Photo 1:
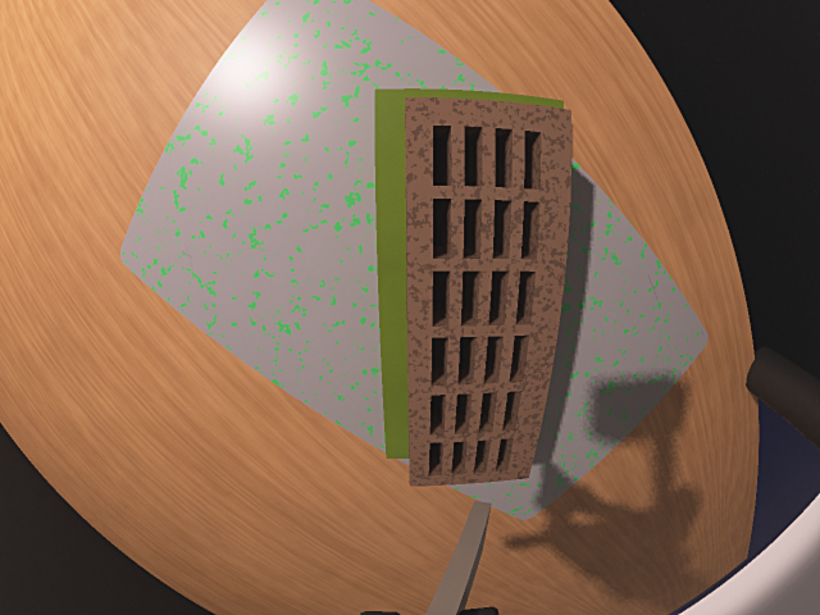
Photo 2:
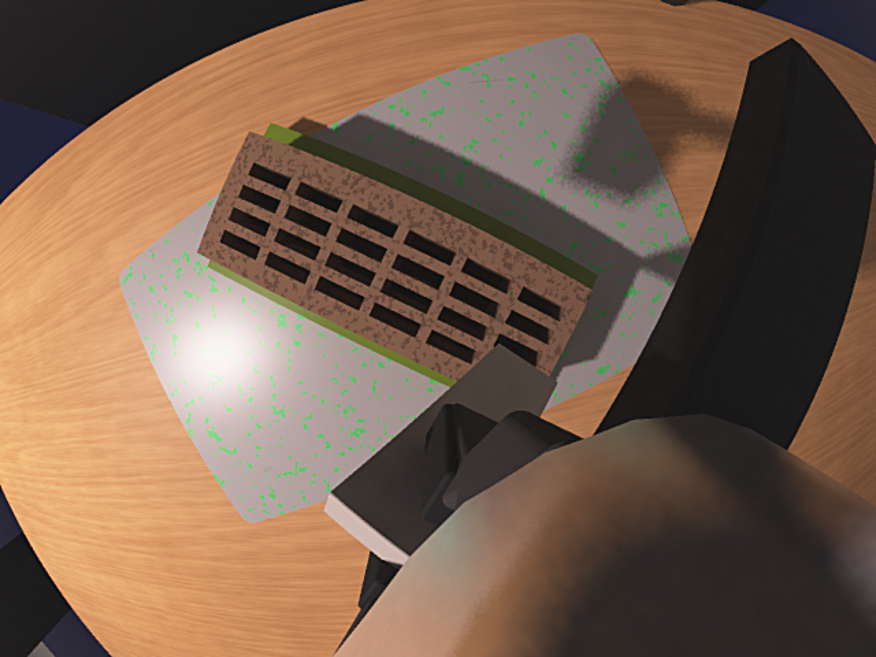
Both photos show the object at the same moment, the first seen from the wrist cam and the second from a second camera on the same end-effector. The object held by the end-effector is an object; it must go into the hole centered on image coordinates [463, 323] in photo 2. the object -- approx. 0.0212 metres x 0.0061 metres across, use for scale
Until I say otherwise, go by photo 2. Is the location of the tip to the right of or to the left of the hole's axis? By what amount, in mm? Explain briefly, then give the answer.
Tip at x=523, y=370, hole at x=463, y=323
Gap along the axis ≈ 48.4 mm
Pushed straight in, it lands at x=499, y=340
Its miss has a component of 35.7 px to the right
Scale that way ≈ 2.38 px/mm
Offset = 35.7 / 2.38 = 15.0 mm
Answer: Right, 15.0 mm
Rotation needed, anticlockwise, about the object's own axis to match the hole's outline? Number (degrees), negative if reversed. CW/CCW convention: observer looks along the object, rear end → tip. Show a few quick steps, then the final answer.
Across its tip, its midline runs from x=494, y=350 to x=552, y=389
Matched to the hole, that would run from x=494, y=351 to x=553, y=389
So it's rolled about 2° clockwise
Answer: 2
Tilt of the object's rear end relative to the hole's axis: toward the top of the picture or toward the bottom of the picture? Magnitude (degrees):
Down, 8°
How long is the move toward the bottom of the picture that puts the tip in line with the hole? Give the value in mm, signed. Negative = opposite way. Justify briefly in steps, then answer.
Tip at x=523, y=370, hole at x=463, y=323
Gap along the axis ≈ 48.4 mm
Pushed straight in, it lands at x=499, y=340
Its miss has a component of 16.4 px toward the bottom of the picture
Scale that way ≈ 2.37 px/mm
Offset = 16.4 / 2.37 = 6.9 mm
Answer: -6.9
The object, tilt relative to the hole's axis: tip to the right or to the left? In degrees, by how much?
Right, 28°
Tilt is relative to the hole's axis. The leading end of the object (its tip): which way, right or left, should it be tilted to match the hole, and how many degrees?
Left, 28°
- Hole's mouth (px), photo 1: x=463, y=414
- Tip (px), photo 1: x=478, y=526
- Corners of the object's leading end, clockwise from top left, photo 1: x=474, y=500, x=491, y=503, x=482, y=550, x=466, y=548
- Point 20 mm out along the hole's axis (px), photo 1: x=470, y=444
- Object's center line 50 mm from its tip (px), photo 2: x=448, y=465
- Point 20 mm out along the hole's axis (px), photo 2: x=467, y=331
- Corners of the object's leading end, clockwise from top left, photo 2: x=499, y=342, x=558, y=382, x=547, y=397, x=490, y=358
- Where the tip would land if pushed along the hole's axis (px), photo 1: x=461, y=443
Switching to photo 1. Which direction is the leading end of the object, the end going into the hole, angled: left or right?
right
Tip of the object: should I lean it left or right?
Left.
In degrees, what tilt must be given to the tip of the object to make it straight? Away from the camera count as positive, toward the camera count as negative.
-26°
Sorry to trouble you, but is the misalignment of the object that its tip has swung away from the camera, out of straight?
Yes
